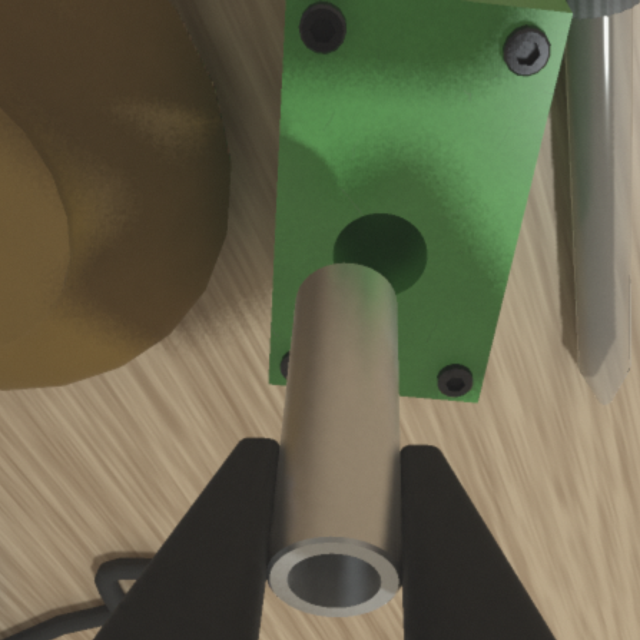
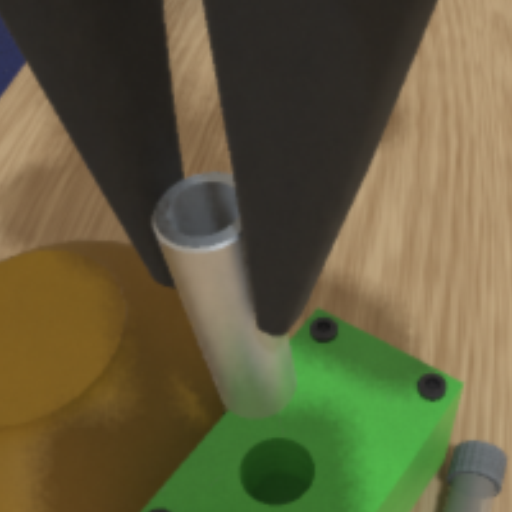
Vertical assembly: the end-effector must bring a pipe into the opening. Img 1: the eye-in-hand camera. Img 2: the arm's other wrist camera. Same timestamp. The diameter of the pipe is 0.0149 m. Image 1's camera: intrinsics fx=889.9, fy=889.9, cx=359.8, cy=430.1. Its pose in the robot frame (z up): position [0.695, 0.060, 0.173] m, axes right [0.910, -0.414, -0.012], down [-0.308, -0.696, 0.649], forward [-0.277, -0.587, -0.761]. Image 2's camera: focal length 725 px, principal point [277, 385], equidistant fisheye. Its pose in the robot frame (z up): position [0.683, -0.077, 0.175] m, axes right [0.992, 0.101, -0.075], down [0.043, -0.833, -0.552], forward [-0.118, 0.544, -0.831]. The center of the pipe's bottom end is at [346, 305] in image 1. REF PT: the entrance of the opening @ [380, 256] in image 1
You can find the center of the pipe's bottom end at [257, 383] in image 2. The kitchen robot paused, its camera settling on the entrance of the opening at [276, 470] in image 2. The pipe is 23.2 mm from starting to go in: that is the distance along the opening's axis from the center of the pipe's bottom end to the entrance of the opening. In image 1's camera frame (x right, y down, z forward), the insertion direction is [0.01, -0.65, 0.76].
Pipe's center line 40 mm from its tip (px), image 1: [336, 519]
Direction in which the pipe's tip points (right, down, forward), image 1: [0.02, -0.72, 0.70]
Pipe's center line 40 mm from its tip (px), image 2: [217, 248]
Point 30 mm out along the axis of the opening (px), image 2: [264, 394]
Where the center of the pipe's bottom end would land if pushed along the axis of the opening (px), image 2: [268, 442]
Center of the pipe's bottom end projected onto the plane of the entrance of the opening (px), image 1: [349, 230]

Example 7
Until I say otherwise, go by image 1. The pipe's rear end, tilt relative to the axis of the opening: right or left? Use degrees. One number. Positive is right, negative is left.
0

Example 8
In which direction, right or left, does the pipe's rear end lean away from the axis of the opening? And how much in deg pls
0°

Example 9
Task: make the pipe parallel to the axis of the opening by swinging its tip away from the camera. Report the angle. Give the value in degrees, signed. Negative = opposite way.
5

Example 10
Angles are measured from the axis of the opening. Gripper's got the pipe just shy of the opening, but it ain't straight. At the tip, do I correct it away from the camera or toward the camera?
Away

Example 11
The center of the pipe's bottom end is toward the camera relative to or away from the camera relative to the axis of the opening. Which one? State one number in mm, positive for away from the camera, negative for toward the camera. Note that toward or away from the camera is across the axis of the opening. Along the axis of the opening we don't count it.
-4.9

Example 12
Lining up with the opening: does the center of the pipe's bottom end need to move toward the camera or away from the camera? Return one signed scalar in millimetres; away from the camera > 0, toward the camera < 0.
4.9

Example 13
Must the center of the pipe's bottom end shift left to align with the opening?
No

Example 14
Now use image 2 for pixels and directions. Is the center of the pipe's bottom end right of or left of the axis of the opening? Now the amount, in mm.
Left, 0.9 mm

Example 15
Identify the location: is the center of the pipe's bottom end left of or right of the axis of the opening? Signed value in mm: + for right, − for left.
-0.9

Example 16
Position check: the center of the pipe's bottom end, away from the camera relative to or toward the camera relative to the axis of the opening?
Away

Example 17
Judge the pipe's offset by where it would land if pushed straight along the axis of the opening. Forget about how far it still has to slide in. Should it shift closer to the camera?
Yes
